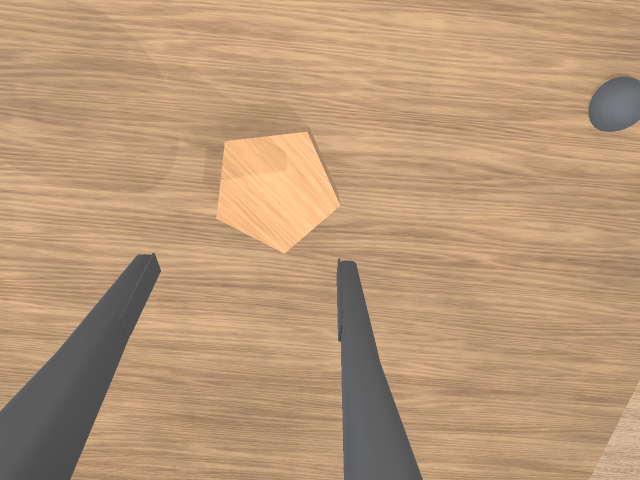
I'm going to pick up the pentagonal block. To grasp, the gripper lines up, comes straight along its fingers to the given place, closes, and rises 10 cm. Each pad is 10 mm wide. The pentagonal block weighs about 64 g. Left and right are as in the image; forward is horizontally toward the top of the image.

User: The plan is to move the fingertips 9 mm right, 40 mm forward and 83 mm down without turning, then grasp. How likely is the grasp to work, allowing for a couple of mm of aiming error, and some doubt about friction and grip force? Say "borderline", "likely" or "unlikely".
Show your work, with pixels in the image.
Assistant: Open fingertips: (222, 137) and (348, 141)
Their height above the table: 17 mm
Way in: clear.
The fingers overlap it by 17 mm from their tips.
Width at the pads: 52 mm
Once gripped, the pads press on it about 20° from head-on.
Weight: about 64 g
Center of mass: (277, 186)
The pads can hold that.
Answer: likely

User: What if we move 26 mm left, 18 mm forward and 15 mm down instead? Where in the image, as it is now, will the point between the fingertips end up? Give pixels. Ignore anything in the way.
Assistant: (189, 211)

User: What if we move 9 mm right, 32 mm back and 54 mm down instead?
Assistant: (284, 274)

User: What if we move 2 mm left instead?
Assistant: (242, 264)

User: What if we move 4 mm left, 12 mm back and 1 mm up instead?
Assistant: (238, 292)
